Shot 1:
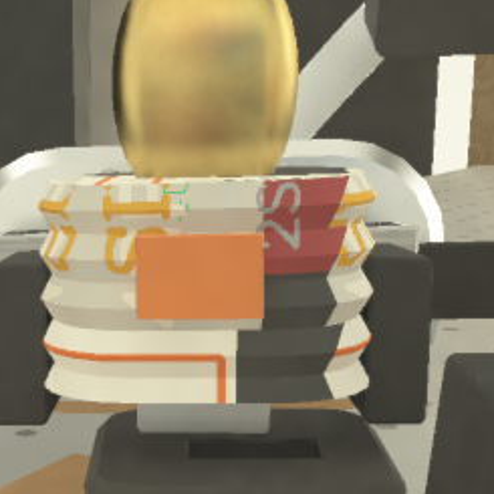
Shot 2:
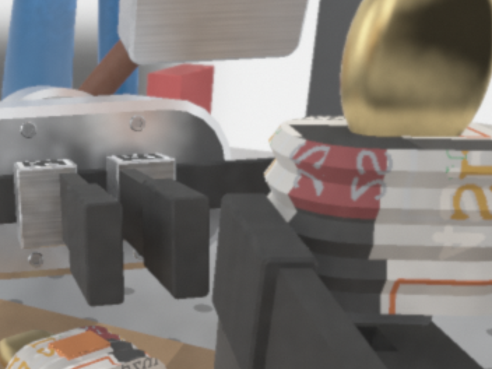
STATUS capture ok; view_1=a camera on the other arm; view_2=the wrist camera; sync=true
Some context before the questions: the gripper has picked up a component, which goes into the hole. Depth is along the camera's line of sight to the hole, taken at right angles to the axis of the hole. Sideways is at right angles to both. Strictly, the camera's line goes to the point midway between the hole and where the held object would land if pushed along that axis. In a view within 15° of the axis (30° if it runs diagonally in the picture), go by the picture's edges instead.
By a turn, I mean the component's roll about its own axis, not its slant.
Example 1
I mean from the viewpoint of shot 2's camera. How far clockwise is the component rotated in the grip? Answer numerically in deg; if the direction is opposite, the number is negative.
3
